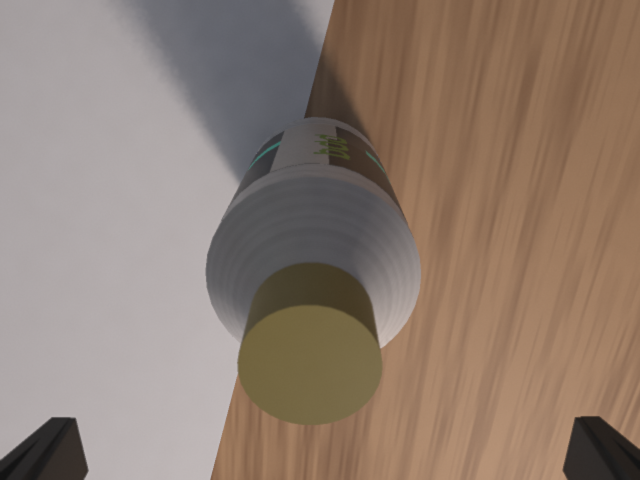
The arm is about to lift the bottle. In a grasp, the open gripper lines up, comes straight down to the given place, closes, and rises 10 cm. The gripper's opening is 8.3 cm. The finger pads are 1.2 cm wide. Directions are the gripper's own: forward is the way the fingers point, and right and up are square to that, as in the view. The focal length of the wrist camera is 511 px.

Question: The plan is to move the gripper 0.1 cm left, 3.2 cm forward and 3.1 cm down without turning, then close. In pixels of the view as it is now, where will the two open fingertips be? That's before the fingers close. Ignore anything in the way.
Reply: (156, 442) and (485, 441)

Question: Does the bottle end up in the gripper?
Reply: No.

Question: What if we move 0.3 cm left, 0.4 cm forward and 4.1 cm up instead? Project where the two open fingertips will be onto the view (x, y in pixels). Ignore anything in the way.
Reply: (23, 211) and (585, 209)
